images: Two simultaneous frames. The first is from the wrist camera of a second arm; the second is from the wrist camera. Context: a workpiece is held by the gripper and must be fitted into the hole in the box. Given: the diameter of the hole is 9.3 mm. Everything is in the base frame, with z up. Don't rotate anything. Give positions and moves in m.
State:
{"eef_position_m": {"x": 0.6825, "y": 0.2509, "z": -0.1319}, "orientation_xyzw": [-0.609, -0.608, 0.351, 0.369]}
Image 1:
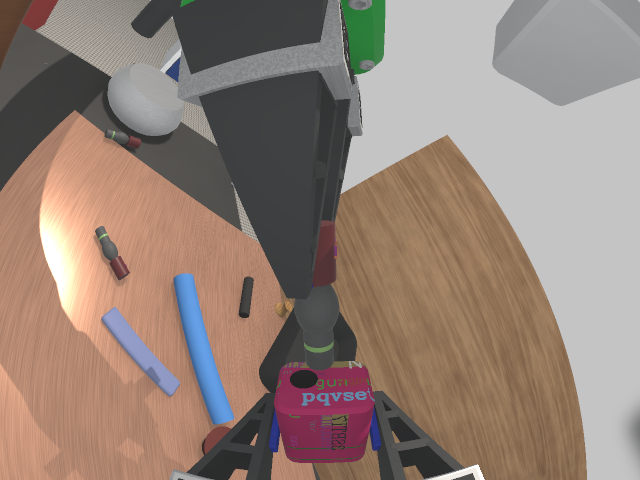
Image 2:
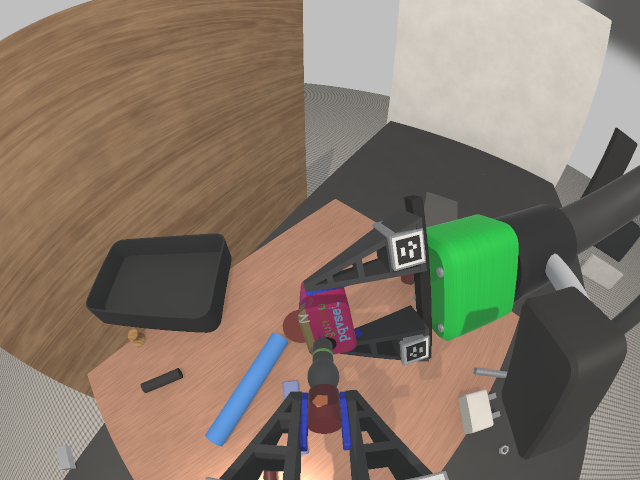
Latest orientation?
[-0.609, -0.608, 0.351, 0.369]
